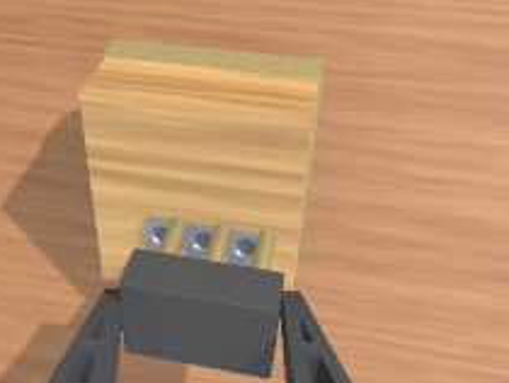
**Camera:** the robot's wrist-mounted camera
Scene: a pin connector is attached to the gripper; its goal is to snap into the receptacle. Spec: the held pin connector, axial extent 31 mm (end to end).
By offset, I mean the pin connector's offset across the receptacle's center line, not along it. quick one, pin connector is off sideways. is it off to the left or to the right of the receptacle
to the right
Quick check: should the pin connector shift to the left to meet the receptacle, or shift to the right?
It should shift to the left.
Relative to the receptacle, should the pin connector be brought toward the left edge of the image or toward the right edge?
It should be brought toward the left edge.
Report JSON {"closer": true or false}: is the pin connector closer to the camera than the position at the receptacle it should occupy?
{"closer": true}
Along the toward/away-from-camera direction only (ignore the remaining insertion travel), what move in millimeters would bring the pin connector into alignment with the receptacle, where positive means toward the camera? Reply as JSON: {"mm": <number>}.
{"mm": -9}
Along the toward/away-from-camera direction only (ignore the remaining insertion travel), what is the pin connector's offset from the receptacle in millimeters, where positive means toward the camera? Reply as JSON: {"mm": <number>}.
{"mm": 9}
